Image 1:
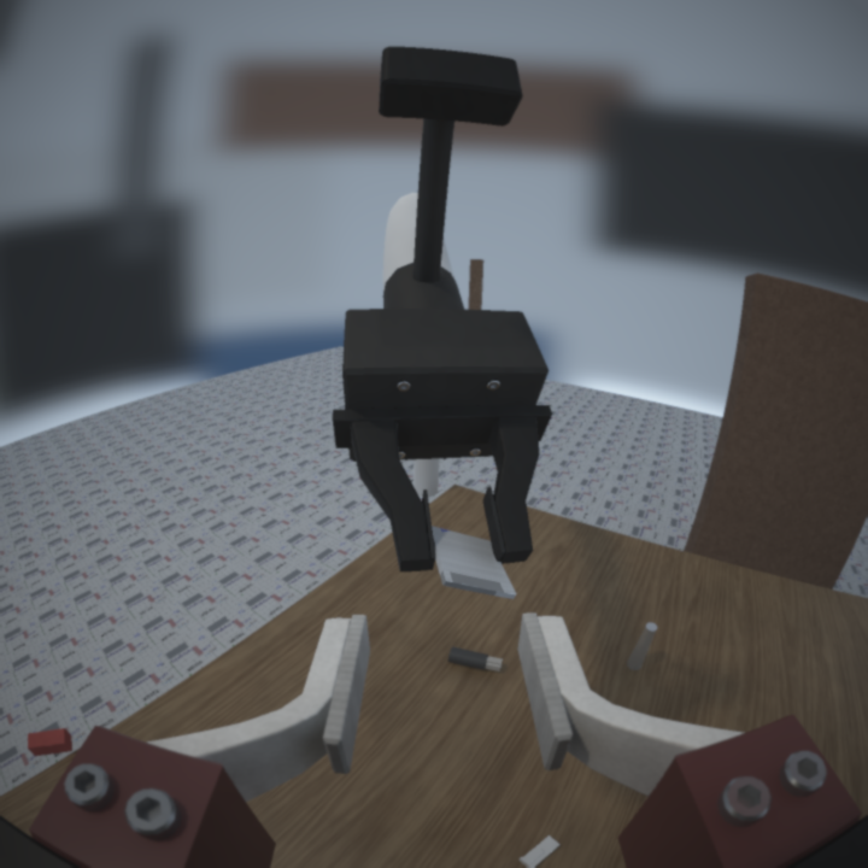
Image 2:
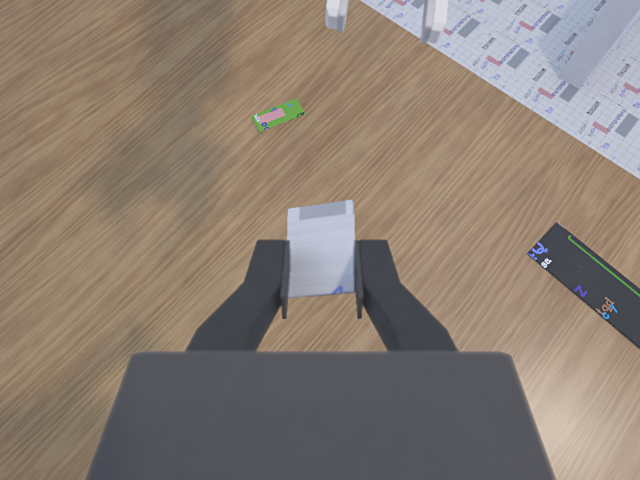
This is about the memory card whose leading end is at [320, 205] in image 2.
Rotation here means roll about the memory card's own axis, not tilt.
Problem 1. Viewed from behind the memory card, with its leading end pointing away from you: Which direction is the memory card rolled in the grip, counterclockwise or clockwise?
Counterclockwise

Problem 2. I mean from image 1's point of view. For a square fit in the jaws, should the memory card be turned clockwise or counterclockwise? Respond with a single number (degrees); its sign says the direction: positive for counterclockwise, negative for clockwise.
21

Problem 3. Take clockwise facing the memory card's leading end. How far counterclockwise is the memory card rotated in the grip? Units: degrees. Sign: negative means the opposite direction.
-21

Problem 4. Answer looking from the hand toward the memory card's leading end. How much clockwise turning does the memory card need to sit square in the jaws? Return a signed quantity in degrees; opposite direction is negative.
21
